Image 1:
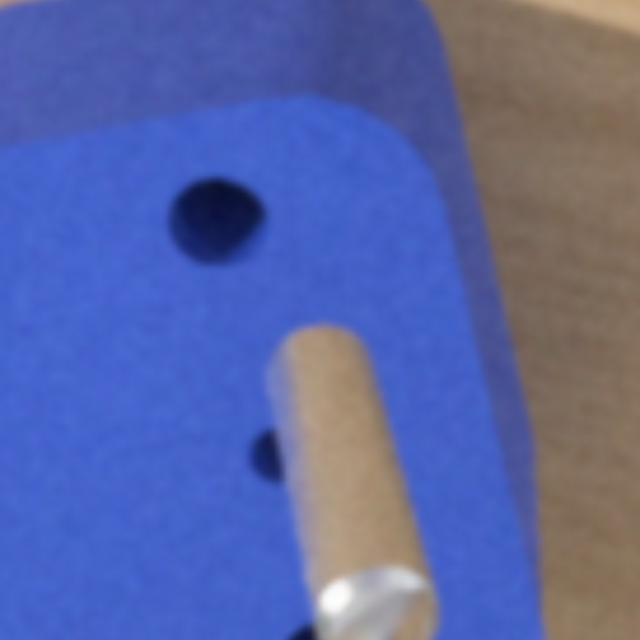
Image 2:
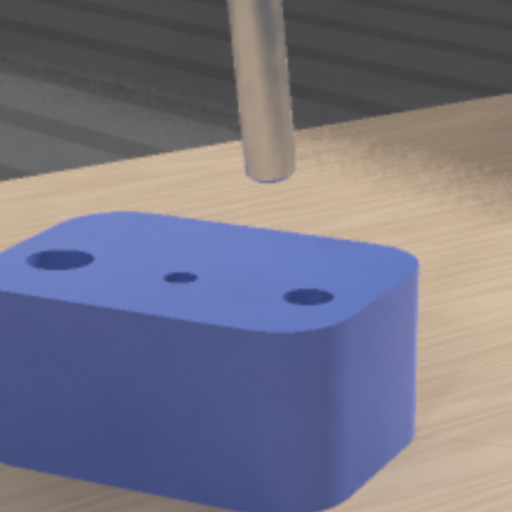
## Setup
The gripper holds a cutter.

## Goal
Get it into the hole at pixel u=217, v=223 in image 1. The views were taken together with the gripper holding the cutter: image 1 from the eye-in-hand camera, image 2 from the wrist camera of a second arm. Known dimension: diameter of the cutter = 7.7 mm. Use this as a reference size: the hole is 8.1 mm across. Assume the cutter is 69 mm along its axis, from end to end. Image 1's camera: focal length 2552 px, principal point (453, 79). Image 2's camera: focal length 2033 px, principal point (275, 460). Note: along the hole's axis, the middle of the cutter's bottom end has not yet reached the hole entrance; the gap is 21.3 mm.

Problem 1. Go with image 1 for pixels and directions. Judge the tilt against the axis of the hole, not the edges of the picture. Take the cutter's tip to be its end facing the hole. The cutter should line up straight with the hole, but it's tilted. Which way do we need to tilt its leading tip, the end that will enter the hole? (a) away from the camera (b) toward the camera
b
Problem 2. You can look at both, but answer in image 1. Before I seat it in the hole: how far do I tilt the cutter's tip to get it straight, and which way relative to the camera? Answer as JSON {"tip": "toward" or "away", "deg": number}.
{"tip": "toward", "deg": 2}
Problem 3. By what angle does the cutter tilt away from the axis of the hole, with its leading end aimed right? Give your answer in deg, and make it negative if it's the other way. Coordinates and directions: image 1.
-9
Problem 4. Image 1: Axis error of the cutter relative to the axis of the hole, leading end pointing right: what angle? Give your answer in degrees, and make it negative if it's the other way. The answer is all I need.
-9
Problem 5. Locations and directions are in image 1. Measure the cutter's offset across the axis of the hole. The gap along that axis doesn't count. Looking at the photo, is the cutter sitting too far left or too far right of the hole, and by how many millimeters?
Too far right, 9 mm
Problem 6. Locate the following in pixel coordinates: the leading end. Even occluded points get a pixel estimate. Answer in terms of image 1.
(318, 366)
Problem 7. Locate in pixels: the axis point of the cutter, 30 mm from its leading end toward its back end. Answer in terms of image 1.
(377, 615)
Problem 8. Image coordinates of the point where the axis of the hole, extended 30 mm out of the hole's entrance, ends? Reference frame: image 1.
(181, 432)
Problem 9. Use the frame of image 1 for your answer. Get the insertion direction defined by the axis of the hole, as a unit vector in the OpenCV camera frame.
[0.00, -0.43, 0.90]
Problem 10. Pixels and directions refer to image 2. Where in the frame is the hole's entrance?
(307, 296)
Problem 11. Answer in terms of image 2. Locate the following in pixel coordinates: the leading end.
(271, 174)
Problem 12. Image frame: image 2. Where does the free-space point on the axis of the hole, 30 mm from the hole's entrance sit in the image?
(308, 105)
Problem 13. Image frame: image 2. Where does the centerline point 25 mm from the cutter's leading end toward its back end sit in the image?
(255, 11)
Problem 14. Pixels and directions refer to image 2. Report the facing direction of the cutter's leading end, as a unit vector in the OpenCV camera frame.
[0.09, 0.85, 0.52]
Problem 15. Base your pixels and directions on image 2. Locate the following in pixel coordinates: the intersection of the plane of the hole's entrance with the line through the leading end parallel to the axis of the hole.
(271, 311)
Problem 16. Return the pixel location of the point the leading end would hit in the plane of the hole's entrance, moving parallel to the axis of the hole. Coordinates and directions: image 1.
(331, 224)
